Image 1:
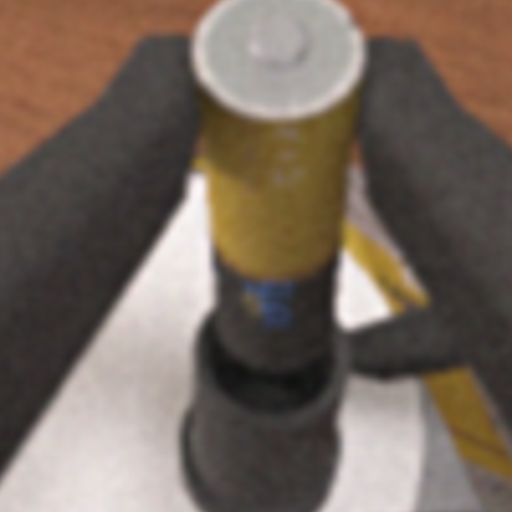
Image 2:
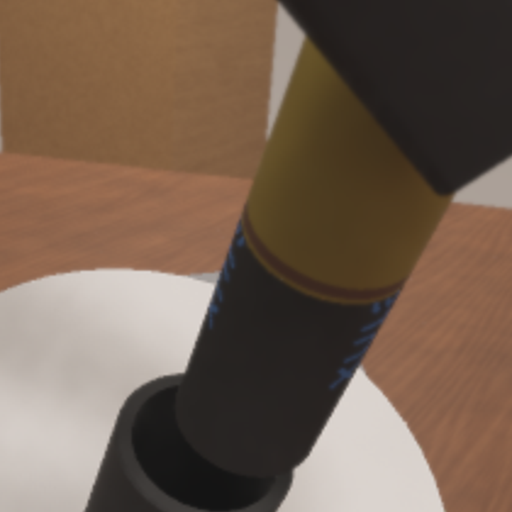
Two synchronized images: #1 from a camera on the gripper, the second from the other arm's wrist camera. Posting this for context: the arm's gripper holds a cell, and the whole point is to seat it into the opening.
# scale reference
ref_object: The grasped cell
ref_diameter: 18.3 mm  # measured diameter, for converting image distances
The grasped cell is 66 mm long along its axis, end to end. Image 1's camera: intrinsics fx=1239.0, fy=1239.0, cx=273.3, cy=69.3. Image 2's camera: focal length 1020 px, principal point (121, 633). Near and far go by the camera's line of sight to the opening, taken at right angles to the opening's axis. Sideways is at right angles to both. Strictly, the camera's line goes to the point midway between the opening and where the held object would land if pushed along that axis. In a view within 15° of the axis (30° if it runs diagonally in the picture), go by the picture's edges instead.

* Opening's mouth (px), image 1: (272, 352)
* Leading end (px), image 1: (275, 314)
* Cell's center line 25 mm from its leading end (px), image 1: (276, 231)
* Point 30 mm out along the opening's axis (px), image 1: (285, 252)
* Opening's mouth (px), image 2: (206, 446)
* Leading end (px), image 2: (244, 420)
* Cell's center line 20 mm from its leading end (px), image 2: (300, 299)
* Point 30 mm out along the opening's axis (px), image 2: (290, 275)
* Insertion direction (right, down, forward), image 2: [-0.22, 0.43, 0.87]
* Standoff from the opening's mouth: 6.3 mm
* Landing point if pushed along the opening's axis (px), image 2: (229, 450)
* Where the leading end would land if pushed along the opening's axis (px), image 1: (273, 333)
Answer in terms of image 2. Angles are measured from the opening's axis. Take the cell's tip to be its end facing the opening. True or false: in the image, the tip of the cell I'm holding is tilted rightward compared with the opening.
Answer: True
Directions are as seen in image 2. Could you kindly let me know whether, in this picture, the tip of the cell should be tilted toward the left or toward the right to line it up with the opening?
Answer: The tip should be tilted toward the left.
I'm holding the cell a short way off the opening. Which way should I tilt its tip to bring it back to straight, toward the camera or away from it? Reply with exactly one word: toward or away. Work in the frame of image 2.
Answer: away
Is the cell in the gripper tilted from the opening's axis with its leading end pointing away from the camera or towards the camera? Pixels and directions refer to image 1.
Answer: Away
